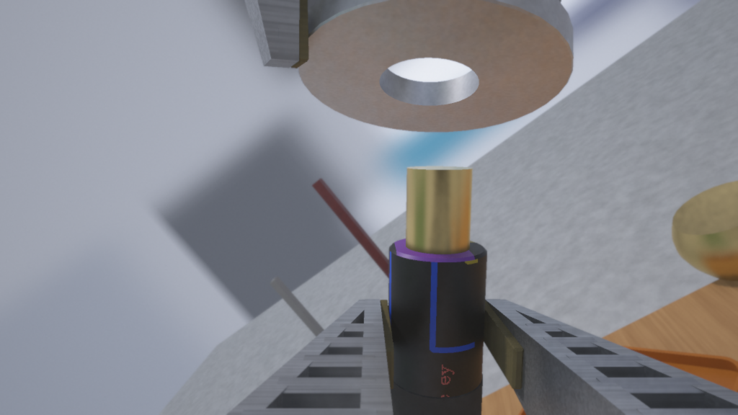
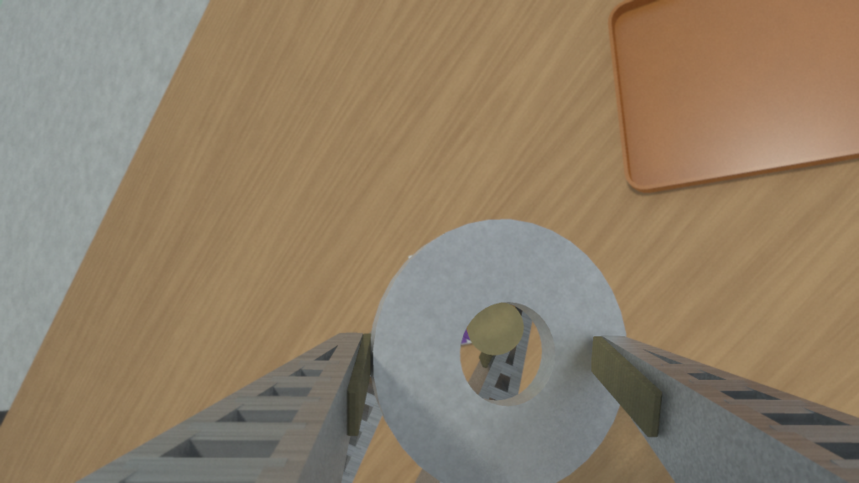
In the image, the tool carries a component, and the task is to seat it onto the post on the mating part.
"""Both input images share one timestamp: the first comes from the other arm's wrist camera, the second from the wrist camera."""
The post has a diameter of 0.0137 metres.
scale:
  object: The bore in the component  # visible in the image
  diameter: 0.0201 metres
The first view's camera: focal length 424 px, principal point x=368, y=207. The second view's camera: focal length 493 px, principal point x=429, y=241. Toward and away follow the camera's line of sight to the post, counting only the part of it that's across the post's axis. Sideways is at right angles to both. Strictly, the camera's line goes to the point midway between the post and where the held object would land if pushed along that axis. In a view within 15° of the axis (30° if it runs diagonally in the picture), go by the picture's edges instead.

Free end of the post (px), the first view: x=439, y=167
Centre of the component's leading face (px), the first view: x=428, y=84
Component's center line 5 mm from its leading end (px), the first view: x=429, y=62
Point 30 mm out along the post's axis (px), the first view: x=442, y=17
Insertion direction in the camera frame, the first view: [0.00, 0.99, 0.15]
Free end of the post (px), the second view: x=495, y=328
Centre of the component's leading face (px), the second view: x=497, y=350
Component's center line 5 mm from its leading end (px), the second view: x=507, y=352
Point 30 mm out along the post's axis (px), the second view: x=522, y=382
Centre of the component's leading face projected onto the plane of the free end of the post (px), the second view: x=485, y=324
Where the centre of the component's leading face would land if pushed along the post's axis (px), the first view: x=426, y=167

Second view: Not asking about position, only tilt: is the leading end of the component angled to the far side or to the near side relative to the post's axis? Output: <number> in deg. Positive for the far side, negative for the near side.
9

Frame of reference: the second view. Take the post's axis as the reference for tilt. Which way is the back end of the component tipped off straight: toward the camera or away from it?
The back end is tipped toward the camera.

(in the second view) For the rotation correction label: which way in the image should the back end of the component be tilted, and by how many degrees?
Left, 18°

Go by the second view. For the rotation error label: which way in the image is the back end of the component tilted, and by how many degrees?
Right, 18°

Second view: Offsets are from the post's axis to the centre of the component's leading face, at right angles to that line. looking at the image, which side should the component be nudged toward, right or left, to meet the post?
right

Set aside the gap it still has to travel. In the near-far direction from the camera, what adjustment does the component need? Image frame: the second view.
Move it farther from the camera.

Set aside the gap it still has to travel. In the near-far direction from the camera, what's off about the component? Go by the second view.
It's too near the camera.

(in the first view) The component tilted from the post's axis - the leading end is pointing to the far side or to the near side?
Near side

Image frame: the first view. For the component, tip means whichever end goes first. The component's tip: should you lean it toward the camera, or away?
away
